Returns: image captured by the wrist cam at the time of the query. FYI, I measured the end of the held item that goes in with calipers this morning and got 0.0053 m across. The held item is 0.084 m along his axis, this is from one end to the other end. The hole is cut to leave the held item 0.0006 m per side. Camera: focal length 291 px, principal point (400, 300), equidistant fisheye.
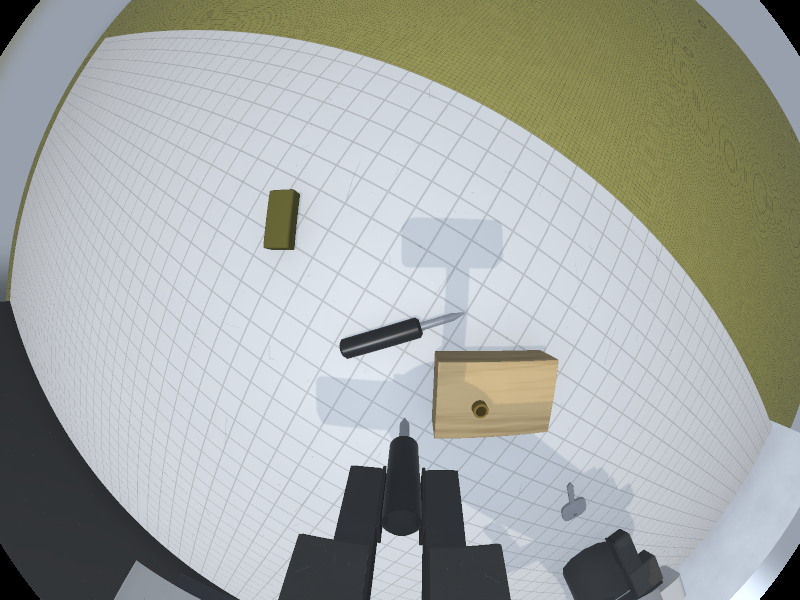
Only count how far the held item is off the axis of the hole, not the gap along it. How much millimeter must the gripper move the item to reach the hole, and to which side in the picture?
44.4 mm to the right
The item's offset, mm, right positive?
-44.4 mm
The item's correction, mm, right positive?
44.4 mm
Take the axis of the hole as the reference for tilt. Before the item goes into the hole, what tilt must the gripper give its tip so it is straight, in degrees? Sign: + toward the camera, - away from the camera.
-2°
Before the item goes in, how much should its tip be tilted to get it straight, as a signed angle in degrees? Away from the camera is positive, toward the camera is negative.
+2°
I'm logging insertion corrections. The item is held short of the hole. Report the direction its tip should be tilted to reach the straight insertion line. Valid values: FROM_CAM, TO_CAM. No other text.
FROM_CAM
